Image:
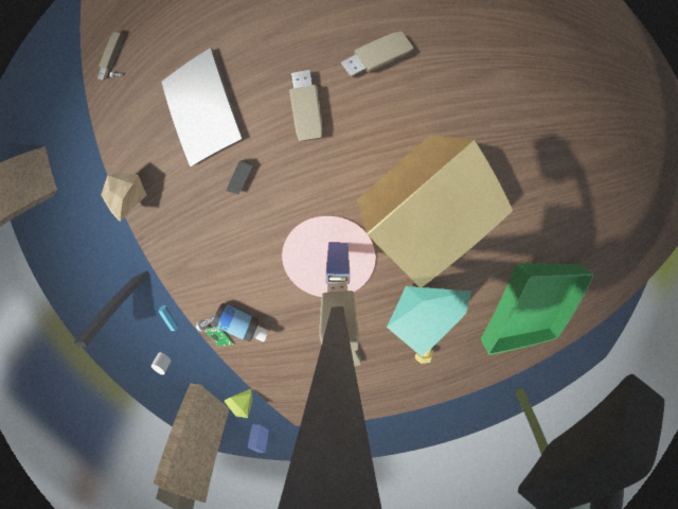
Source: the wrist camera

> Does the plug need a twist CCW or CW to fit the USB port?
It needs a 6° twist CW.

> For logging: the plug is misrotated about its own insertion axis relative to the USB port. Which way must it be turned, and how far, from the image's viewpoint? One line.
clockwise 6 degrees
